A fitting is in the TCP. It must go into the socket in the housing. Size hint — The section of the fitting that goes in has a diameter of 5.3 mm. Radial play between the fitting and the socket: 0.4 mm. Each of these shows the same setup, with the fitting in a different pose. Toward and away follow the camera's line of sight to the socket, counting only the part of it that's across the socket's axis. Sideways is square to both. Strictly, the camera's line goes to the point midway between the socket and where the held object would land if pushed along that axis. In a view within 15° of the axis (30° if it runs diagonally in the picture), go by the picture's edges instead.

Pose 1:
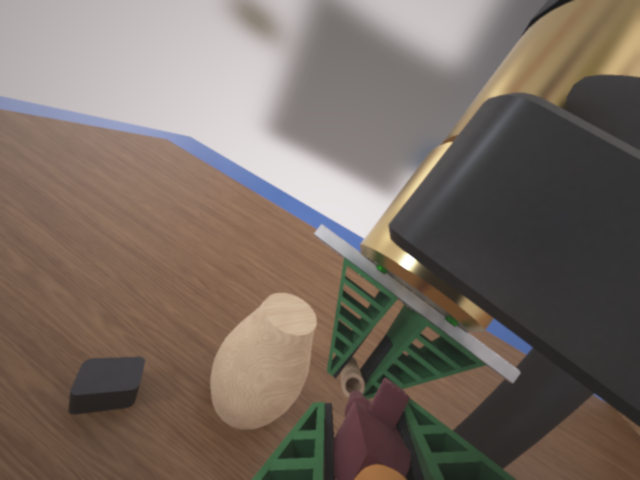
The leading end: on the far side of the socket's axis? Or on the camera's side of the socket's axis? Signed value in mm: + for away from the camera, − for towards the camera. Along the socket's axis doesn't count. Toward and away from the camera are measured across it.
0

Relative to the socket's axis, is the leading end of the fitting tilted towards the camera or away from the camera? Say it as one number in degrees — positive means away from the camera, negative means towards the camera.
0

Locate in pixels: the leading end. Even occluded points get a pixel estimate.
[356, 398]

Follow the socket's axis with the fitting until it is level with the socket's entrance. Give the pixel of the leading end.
[353, 386]

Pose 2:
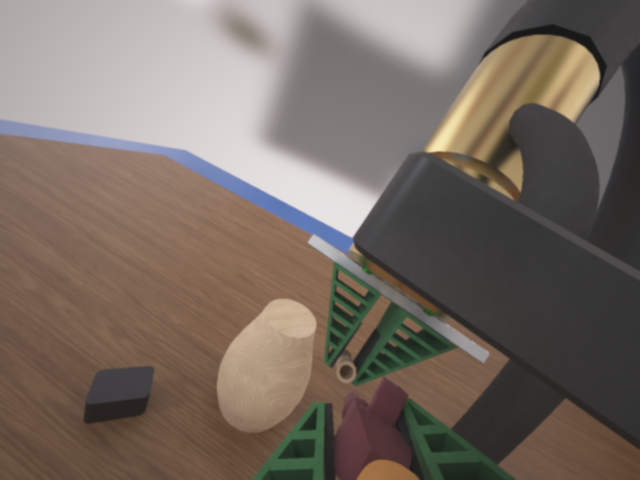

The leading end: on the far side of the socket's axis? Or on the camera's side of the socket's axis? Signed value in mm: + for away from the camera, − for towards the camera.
2

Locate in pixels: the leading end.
[352, 400]

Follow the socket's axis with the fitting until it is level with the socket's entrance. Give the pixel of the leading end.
[347, 376]

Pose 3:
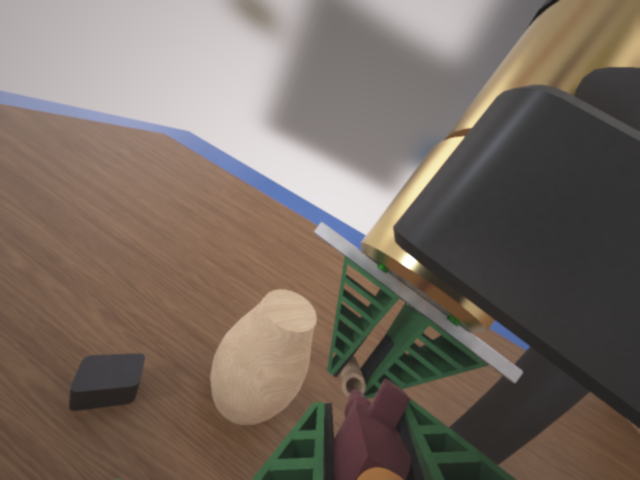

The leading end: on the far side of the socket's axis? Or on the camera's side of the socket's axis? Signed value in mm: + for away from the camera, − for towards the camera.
0

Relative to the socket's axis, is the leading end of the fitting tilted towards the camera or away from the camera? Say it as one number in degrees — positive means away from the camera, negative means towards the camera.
0

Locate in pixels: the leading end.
[356, 397]

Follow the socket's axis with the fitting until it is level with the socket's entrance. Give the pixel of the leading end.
[353, 386]

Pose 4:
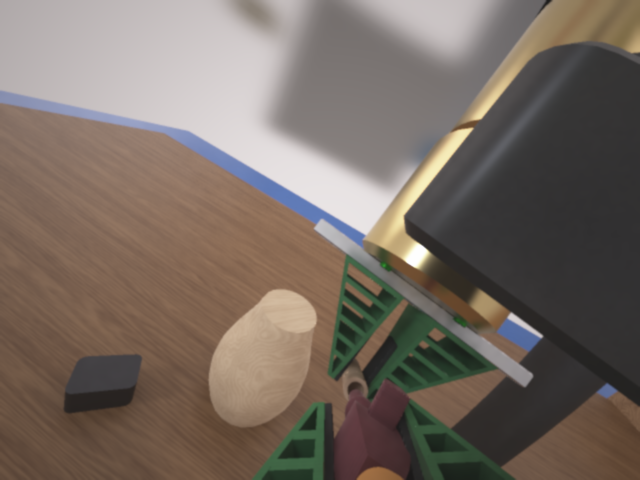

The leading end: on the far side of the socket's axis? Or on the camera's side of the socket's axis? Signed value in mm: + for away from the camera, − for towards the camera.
0

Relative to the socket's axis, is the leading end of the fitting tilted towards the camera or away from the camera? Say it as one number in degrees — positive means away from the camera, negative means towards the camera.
0

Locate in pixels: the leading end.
[356, 397]

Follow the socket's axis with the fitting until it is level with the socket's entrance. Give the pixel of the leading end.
[354, 391]

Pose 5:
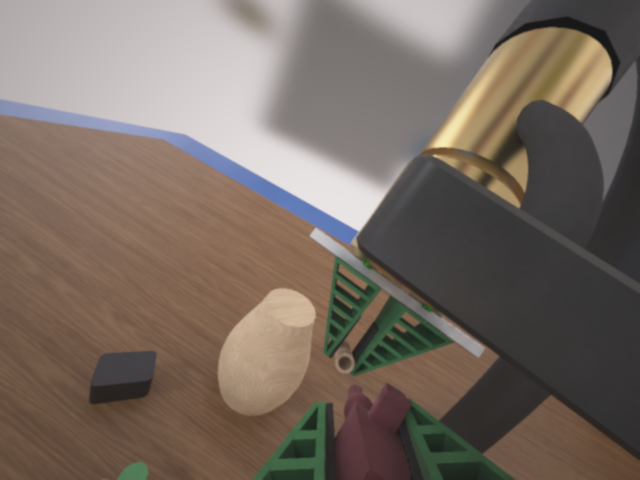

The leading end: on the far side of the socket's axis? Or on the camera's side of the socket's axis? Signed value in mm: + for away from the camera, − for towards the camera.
1

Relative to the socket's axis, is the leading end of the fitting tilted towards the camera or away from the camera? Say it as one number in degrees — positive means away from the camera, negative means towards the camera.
-6

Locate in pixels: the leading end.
[355, 392]

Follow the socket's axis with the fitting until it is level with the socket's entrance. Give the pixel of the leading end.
[349, 365]

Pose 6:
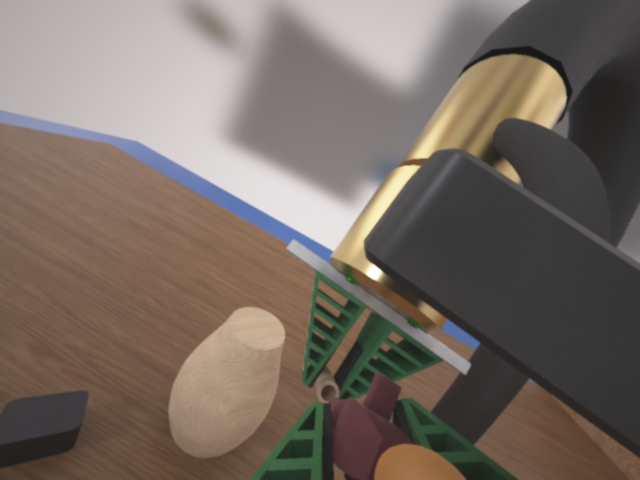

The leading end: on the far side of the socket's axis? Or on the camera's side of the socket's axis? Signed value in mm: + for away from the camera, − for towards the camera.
-2

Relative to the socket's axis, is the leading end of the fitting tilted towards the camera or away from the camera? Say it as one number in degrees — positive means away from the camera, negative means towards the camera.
0

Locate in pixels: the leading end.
[334, 405]

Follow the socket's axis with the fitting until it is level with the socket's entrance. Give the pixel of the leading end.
[327, 388]

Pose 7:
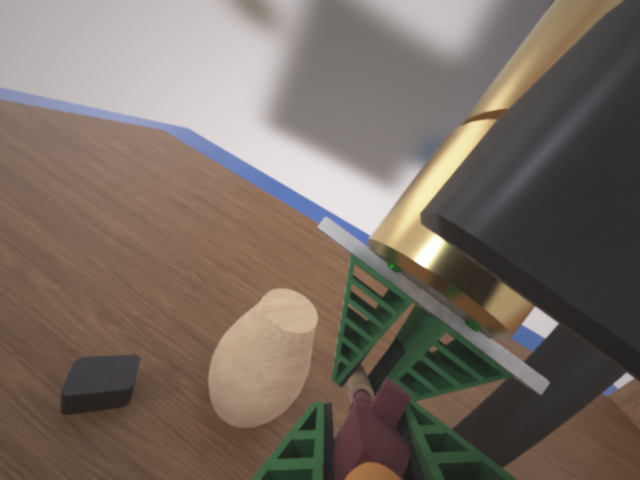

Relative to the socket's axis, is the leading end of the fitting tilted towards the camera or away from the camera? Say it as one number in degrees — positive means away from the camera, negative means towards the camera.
3

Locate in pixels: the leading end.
[362, 399]

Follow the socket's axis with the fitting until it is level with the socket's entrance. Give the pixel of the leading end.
[361, 398]

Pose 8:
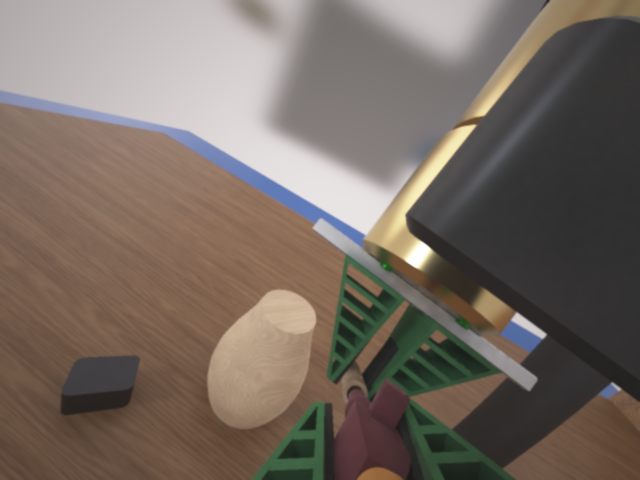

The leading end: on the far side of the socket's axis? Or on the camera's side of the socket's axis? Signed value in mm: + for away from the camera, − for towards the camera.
0

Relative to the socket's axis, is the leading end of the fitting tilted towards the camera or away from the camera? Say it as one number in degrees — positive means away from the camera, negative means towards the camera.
0

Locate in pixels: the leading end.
[356, 397]

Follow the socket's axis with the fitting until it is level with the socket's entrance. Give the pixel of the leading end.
[355, 394]
